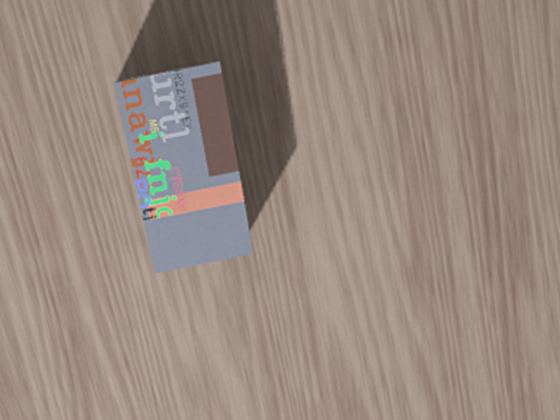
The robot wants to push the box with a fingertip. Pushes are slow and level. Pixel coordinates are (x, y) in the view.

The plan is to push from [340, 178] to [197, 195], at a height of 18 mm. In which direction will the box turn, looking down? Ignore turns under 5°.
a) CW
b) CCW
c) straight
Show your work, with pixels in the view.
In the view, it goes mostly left.
The center of mass is at [184, 166].
The push's line passes below the center of mass.
Pushing left, below the center of mass, turns it clockwise.
Answer: a
